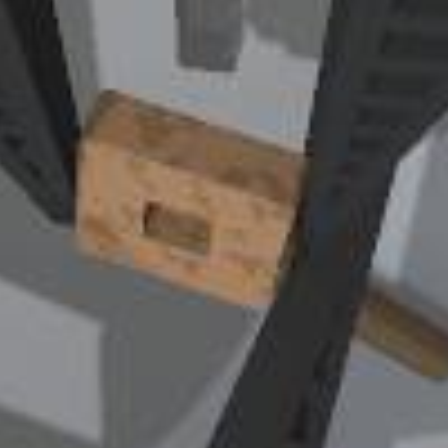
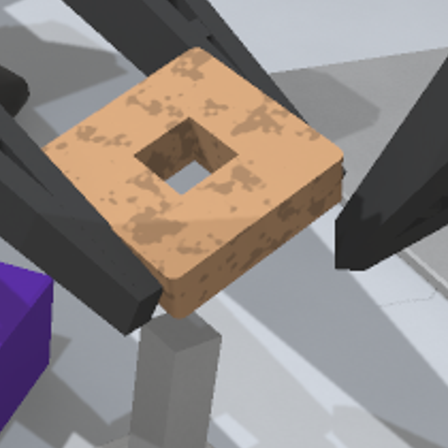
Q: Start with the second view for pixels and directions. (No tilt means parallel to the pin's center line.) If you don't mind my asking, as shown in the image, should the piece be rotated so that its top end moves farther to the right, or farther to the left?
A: Its top end should move 9° farther to the right.
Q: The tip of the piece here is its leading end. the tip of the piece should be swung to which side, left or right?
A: left
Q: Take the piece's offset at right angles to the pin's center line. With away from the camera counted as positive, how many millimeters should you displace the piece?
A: 3 mm
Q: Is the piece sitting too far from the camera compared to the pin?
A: No
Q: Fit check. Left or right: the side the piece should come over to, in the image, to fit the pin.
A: Right
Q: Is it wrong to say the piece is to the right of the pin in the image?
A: Yes
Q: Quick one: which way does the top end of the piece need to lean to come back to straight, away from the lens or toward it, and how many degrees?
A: Away from the lens, 19°
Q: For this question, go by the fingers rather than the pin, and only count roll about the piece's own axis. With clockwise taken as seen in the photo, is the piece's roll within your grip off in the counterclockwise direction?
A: No
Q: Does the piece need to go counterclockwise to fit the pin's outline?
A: No
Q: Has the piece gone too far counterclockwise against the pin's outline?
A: Yes
